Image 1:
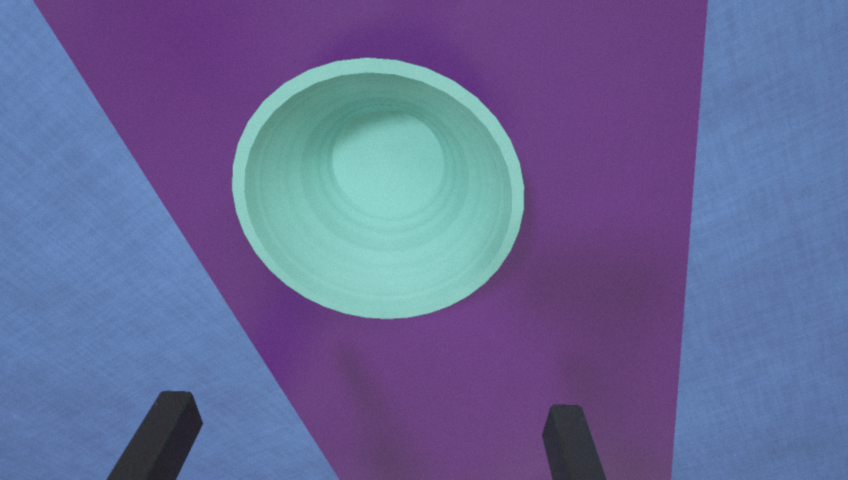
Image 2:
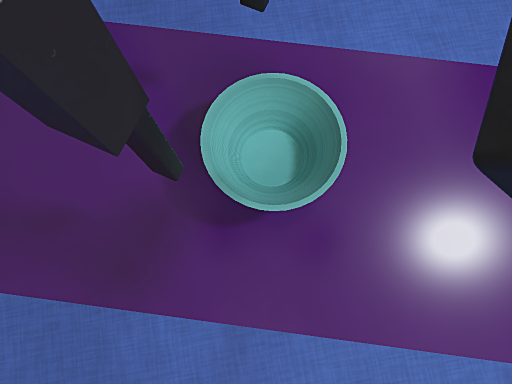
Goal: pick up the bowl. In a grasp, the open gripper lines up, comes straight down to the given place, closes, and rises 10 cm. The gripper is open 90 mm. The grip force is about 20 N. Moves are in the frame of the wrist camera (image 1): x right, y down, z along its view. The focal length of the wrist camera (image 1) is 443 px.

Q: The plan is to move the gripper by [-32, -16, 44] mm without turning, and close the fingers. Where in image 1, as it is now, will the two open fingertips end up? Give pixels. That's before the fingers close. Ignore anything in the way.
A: [171, 316] and [422, 326]

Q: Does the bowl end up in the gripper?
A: No

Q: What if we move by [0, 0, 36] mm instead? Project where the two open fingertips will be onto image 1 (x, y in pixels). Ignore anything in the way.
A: [253, 366] and [516, 376]

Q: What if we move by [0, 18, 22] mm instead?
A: [235, 440] and [526, 449]
